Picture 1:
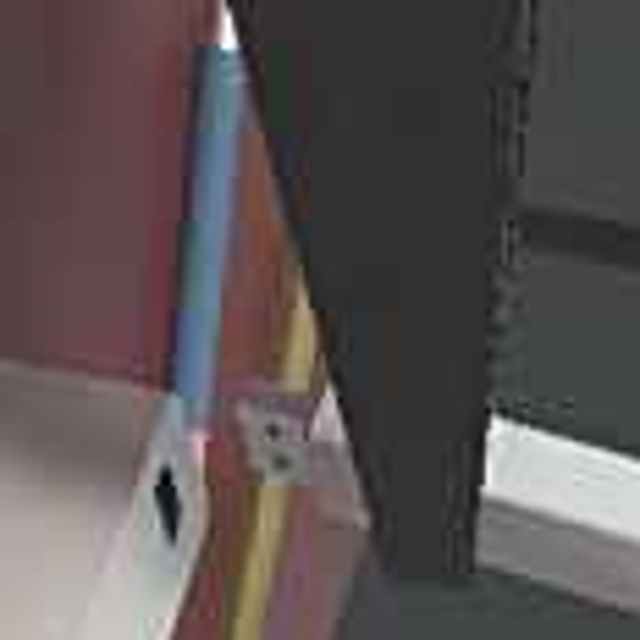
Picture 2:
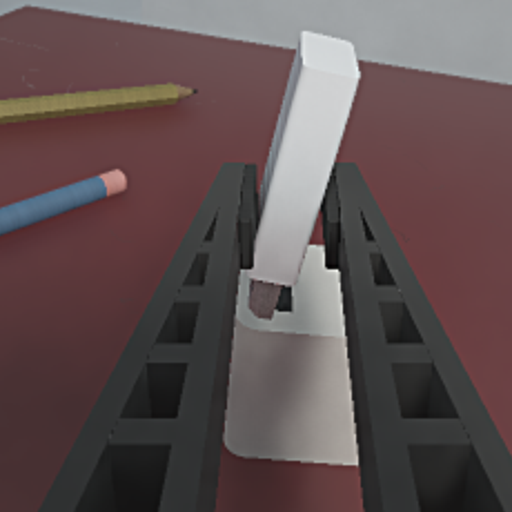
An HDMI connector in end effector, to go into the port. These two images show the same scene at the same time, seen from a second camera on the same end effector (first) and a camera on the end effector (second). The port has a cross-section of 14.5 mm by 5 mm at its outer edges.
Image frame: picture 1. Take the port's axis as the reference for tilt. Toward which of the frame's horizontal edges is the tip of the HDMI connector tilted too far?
Toward the top edge
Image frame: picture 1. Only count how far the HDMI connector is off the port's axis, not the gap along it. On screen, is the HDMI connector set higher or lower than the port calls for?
higher
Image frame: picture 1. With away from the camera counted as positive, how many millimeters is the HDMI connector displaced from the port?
-11.8 mm
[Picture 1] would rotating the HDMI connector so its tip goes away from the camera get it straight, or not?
no
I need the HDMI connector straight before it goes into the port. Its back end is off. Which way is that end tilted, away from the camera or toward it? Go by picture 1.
Toward the camera.
